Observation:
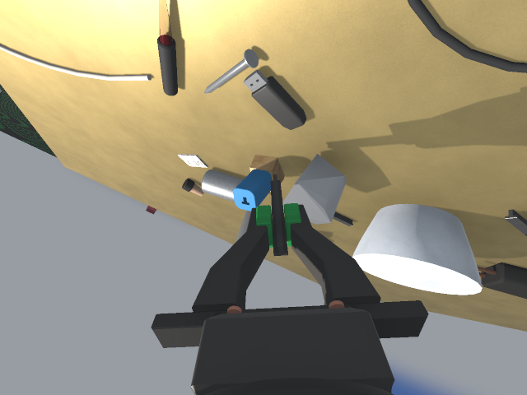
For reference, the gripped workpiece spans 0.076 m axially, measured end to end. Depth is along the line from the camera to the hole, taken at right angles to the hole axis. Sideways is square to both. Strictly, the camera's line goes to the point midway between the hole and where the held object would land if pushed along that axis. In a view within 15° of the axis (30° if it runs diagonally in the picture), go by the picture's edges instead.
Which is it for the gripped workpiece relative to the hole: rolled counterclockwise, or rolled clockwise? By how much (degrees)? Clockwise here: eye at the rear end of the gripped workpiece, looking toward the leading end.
Can't tell exactly from this view: probably between 34.0° clockwise and 8.0° counterclockwise. A closer look or another angle would help.
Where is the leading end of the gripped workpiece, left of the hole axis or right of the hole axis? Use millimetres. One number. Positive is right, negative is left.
6.8
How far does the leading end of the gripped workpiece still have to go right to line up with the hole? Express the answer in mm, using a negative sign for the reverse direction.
-6.8
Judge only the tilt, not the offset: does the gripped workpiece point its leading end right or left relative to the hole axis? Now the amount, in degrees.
18.9° left
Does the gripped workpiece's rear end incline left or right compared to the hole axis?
right
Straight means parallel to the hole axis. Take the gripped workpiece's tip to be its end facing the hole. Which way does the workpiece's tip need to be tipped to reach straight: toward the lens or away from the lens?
Toward the lens, by 18.2°.
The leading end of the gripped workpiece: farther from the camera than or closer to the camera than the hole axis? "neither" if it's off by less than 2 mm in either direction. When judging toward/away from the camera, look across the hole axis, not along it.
closer
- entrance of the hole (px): (245, 200)
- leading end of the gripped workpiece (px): (275, 178)
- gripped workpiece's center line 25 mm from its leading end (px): (276, 196)
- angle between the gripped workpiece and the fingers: 0.0°
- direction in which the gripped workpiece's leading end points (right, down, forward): [0.00, -0.55, 0.84]
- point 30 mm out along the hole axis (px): (226, 221)
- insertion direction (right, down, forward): [0.44, -0.55, 0.71]
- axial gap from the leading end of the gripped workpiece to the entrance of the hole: 2.5 mm
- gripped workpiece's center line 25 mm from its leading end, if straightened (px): (260, 196)
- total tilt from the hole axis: 26.0°
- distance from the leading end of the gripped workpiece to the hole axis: 44.3 mm
